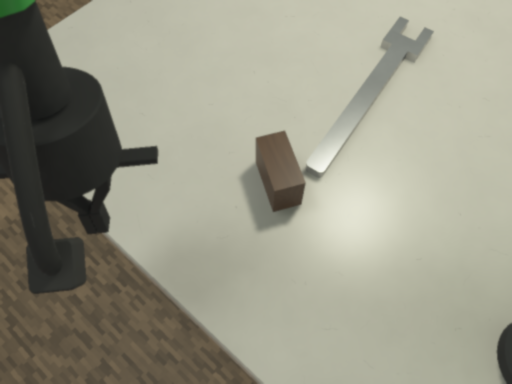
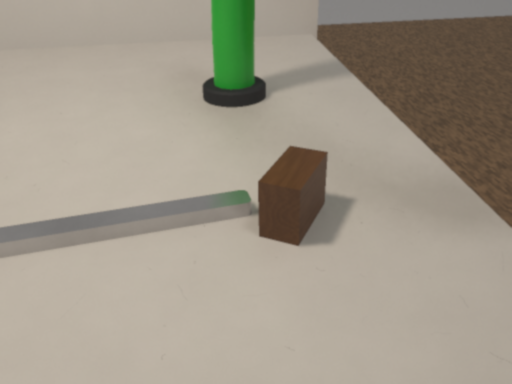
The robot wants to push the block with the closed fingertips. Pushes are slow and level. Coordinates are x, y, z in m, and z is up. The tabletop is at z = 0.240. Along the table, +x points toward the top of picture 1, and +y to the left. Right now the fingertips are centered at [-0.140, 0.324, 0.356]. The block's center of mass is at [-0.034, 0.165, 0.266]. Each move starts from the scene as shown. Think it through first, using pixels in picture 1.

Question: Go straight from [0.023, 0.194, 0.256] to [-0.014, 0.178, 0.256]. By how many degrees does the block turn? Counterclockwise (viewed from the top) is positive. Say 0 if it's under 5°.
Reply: Center of mass: [278, 171]
Path: [253, 134] to [267, 161]
Looking along the push, its line passes 0.003 m right of the center of mass.
That leaves almost no lever to turn it.
Answer: 0

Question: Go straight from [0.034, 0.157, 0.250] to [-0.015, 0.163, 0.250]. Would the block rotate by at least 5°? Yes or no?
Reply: Center of mass: [278, 171]
Path: [284, 129] to [280, 164]
The line of the push goes through the center of mass.
That leaves almost no lever to turn it.
Answer: No
